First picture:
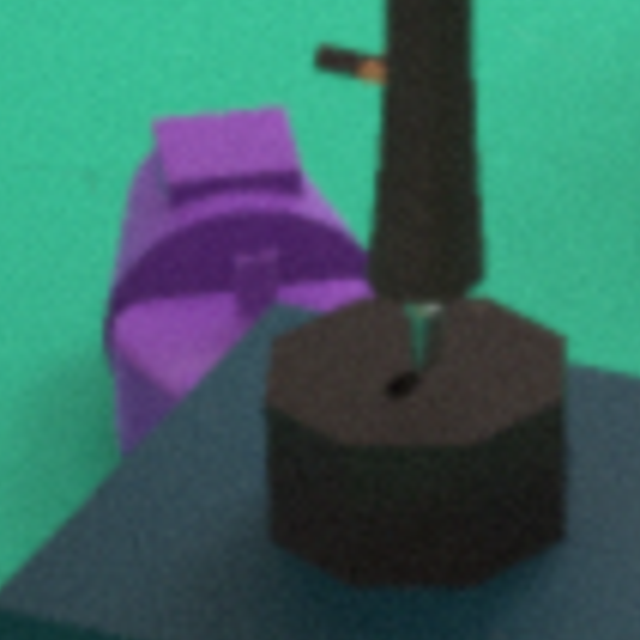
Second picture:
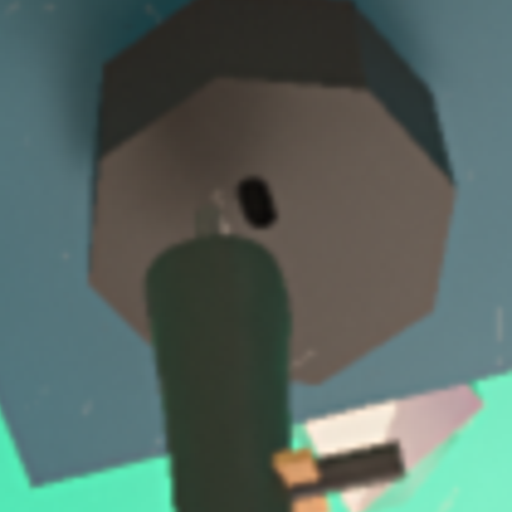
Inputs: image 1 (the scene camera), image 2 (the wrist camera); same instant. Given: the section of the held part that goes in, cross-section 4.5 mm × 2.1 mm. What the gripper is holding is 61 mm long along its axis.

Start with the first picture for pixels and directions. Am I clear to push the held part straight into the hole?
Not yet. Tilt the held part's tail end 3° left and 4° towards the camera, pivoting on its leading end. Shift the held part 2.1 mm left and 2.9 mm away from the camera. Then guide it straight in.
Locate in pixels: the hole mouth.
[402, 385]
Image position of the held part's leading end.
[425, 362]
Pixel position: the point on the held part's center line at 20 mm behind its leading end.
[427, 158]
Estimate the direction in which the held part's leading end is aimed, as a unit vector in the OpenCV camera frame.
[-0.02, 0.94, 0.34]
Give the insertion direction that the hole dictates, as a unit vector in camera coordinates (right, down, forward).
[0.02, 0.91, 0.40]
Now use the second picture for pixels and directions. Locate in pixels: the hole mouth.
[256, 203]
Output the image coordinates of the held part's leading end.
[211, 224]
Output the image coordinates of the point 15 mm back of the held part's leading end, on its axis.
[222, 361]
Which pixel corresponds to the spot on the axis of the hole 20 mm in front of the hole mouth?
[271, 364]
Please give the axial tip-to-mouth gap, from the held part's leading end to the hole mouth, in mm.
4.0
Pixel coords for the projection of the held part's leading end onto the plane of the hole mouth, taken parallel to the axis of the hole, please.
[210, 195]
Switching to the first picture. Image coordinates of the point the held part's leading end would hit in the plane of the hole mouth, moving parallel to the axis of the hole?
[426, 401]
